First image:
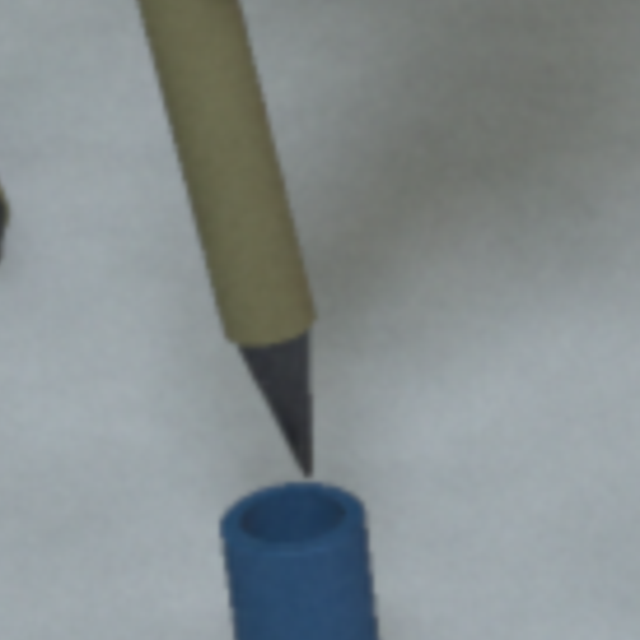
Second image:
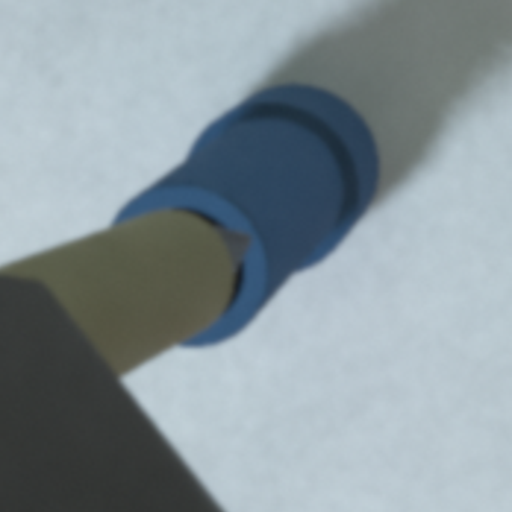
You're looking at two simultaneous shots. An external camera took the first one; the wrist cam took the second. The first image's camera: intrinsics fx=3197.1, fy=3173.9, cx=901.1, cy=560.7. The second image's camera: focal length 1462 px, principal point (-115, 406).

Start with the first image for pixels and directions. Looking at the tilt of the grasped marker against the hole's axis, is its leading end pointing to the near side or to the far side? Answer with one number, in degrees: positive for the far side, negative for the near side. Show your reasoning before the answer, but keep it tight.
If it were straight, the grasped marker would be seen about 61° from end-on
It's seen about 64° from end-on
Its rear end leans 64 - 61 = 3° to the far side, so its leading end points to the near side
Answer: -3
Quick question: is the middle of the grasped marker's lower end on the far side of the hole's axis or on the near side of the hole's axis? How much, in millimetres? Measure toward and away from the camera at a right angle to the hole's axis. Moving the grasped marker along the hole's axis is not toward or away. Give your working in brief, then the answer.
The first image: leading end at (308, 475), hole at (292, 516)
The second image: leading end at (246, 239), hole at (183, 267)
Let g be the gap along the axis, d the offset away from the first image's camera, and s the offset to the right in the first image
s ≈ 2.7 mm
In the first image it looks 5.3 mm out along the axis: 0.87 g + 0.5 d = 5.3
In the second image it looks -6.8 mm out along the axis: 0.41 g - 0.91 d - 0.05 s = -6.8
Solving: g = 1.5 mm, d = 8.0 mm
Answer: 8.0 mm to the far side
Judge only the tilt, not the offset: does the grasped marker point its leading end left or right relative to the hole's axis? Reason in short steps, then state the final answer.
Leading end at (308, 475)
50 mm back along its center line: (221, 129)
If it were straight, that would be at (267, 130)
The difference has a component of 46.2 px left
At about 8.12 px/mm, that's 46.2 / 8.12 = 5.7 mm
Its rear end leans asin(5.7 / 50) = 7° that way, so its leading end points right
Answer: right
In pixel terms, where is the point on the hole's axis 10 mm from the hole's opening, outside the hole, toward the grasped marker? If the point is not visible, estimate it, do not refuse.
(284, 450)
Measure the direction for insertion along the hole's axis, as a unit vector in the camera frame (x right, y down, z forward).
[0.00, 0.85, 0.52]
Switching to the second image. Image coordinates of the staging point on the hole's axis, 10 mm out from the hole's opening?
(153, 294)
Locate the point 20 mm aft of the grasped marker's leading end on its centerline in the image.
(178, 270)
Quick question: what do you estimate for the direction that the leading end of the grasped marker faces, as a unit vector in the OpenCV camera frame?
[0.52, -0.24, 0.82]
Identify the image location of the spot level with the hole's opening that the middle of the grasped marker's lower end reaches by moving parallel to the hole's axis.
(250, 235)
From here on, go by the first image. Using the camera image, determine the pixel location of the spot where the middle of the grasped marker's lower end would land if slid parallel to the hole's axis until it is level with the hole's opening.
(309, 485)
